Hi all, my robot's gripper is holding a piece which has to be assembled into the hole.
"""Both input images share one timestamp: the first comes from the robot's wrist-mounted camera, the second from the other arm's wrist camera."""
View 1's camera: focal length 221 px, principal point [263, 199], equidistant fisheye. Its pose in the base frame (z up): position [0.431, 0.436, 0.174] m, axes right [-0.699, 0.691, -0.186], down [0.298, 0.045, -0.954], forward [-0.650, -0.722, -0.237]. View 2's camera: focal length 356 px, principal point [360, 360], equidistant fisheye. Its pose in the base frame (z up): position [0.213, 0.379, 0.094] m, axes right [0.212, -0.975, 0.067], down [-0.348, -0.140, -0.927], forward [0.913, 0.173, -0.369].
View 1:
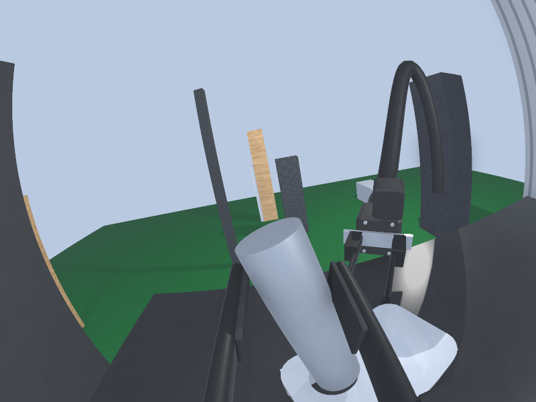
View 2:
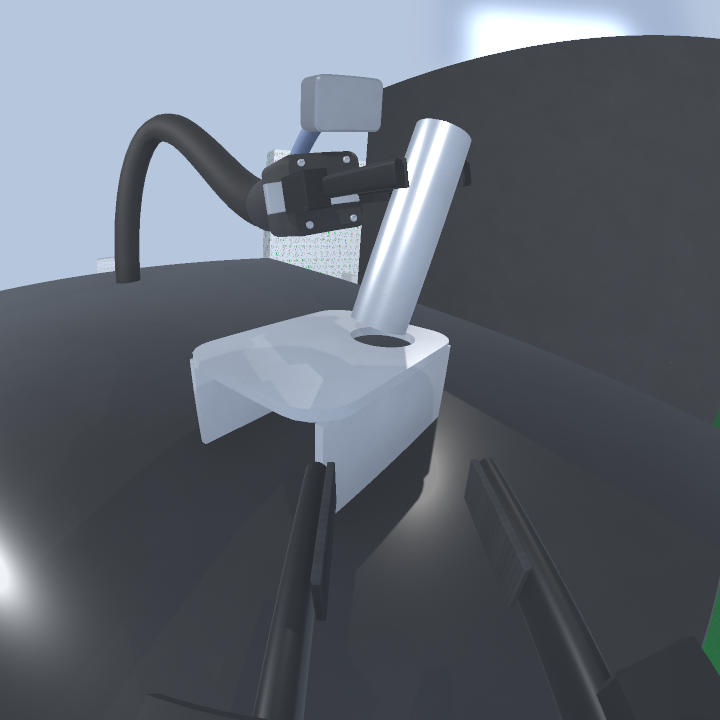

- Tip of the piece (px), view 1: [337, 372]
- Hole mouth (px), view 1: [333, 374]
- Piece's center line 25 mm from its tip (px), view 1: [326, 350]
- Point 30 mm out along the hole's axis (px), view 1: [334, 347]
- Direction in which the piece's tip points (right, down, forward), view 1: [0.43, 0.89, 0.15]
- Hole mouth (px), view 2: [382, 336]
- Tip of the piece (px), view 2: [378, 324]
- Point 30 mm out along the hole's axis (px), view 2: [388, 271]
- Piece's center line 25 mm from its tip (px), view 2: [396, 272]
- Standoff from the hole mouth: 5.3 mm
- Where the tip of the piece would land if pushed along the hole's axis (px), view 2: [377, 335]
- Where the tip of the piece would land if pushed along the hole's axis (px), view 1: [337, 376]

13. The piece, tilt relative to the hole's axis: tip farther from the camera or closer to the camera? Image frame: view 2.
Closer

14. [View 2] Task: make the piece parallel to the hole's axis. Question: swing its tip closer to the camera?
No

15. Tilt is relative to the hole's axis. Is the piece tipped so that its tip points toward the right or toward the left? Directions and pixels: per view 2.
Its tip points toward the left.

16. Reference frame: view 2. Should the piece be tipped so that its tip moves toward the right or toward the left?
Its tip should move toward the right.
